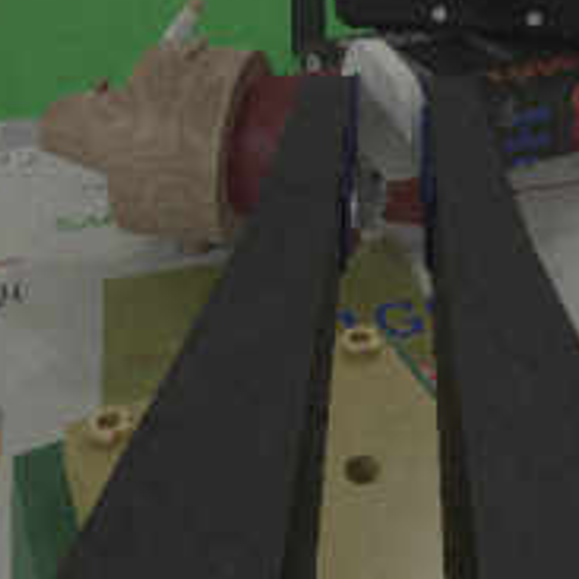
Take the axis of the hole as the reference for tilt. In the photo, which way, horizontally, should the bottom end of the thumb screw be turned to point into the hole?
Right
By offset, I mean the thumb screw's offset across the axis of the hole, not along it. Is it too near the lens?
Yes
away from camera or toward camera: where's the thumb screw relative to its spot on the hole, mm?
toward camera, 4 mm
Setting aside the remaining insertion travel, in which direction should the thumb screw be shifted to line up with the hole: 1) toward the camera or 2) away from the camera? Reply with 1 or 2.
2
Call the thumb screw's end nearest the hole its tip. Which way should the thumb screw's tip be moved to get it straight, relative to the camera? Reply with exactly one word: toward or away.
toward
